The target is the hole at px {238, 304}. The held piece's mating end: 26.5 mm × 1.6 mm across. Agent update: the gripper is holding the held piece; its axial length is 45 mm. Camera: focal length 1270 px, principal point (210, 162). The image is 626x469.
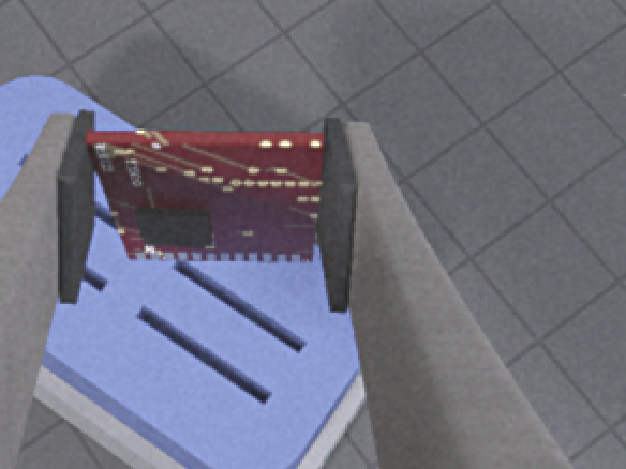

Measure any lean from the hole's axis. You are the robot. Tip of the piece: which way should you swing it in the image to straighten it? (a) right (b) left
b
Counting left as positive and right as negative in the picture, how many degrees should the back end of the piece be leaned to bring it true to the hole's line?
-2°
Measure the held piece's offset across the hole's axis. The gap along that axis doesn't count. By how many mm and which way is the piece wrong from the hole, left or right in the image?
2.9 mm left
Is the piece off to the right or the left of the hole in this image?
The left
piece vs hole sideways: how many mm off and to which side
2.9 mm, left
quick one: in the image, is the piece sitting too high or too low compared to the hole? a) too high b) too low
b
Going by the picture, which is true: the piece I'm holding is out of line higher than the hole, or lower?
lower
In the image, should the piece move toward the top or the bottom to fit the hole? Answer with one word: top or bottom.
top
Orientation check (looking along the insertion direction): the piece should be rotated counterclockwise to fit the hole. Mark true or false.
False
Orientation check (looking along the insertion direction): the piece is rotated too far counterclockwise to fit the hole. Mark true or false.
True
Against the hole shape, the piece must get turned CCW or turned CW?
CW
